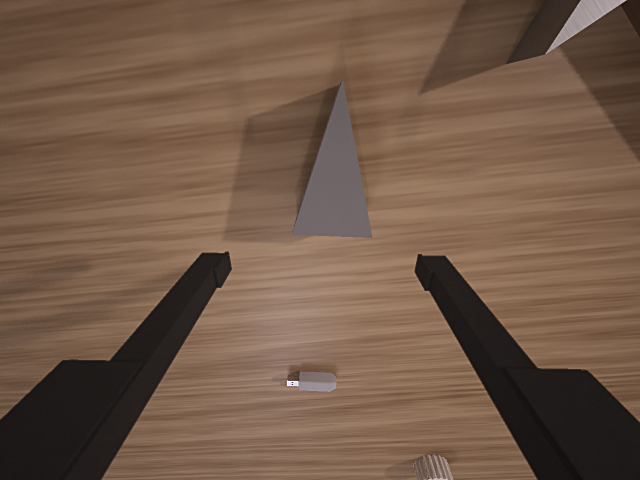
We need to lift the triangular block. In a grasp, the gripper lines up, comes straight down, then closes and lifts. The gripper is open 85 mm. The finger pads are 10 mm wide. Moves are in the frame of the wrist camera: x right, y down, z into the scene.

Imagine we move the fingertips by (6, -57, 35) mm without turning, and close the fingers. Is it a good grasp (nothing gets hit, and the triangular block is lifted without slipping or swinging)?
Yes

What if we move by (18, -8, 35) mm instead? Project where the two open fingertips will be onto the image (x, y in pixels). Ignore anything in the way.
(281, 242) and (424, 244)

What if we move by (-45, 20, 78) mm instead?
(207, 278) and (318, 280)

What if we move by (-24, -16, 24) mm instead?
(201, 228) and (355, 230)

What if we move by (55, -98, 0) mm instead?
(349, 48) and (534, 49)

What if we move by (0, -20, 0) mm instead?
(230, 217) and (415, 219)

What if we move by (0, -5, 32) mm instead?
(249, 248) and (395, 250)

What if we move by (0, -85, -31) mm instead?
(199, 17) and (449, 17)

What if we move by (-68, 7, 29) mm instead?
(129, 268) and (277, 270)
